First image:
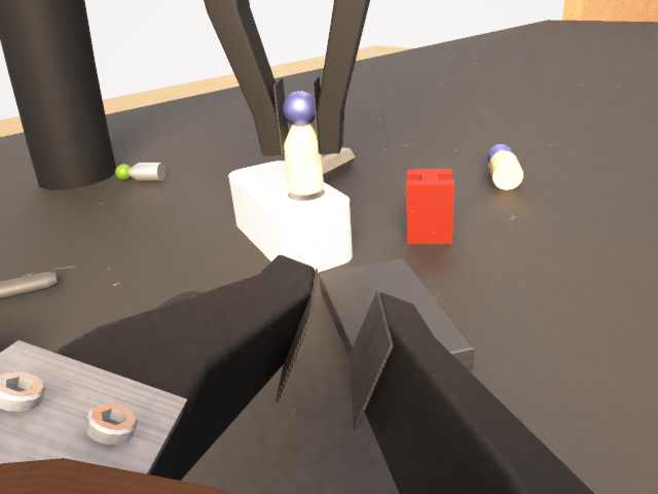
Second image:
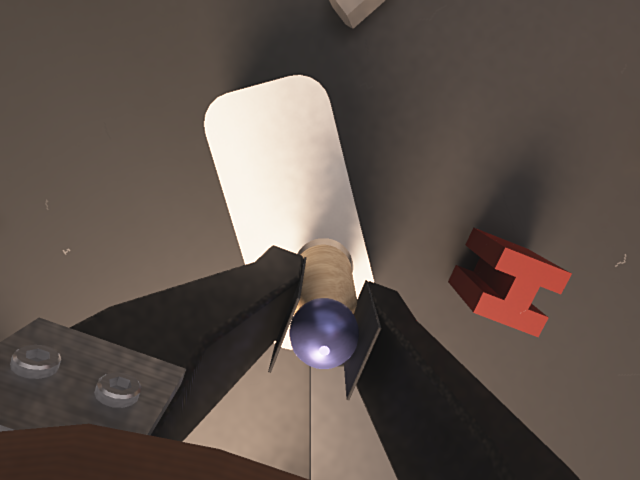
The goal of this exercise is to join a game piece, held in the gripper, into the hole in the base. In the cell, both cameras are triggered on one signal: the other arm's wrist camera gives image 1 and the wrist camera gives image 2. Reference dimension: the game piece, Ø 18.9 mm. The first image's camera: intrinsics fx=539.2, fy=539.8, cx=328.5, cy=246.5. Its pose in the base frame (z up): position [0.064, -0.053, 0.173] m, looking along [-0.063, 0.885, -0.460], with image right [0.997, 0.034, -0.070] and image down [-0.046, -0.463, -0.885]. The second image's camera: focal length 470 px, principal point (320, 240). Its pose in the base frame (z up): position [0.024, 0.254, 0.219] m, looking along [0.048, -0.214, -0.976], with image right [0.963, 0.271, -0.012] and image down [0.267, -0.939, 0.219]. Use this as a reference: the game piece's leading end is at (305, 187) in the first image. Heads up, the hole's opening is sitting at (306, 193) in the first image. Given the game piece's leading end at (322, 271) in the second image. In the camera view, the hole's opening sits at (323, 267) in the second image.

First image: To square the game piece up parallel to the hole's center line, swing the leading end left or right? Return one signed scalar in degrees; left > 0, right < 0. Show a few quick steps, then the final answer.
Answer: Leading end at (305, 187)
50 mm back along its center line: (299, 92)
If it were straight, that would be at (296, 90)
The difference has a component of 2.5 px right
At about 2.08 px/mm, that's 2.5 / 2.08 = 1.2 mm
Its rear end leans asin(1.2 / 50) = 1° that way, so its leading end points left
Answer: -1

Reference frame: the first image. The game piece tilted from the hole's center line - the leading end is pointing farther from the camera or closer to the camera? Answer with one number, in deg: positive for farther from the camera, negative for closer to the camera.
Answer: 4

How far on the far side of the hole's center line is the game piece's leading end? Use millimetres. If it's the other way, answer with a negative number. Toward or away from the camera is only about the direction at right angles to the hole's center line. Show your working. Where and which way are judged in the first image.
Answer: The first image: leading end at (305, 187), hole at (306, 193)
The second image: leading end at (322, 271), hole at (323, 267)
Let g be the gap along the axis, d the offset away from the first image's camera, and s the offset to the right in the first image
s ≈ -0.1 mm
In the first image it looks 3.2 mm out along the axis: 0.93 g + 0.37 d = 3.2
In the second image it looks 1.4 mm out along the axis: 0.28 g - 0.95 d + 0.15 s = 1.4
Solving: g = 3.6 mm, d = -0.4 mm
Answer: -0.4
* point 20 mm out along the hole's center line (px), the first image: (302, 157)
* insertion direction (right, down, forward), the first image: [0.07, 0.88, 0.46]
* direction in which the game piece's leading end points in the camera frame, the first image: [0.04, 0.85, 0.52]
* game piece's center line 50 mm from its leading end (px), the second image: (324, 350)
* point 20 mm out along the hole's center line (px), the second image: (323, 286)
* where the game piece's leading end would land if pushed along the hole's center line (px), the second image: (322, 268)
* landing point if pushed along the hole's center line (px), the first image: (306, 193)
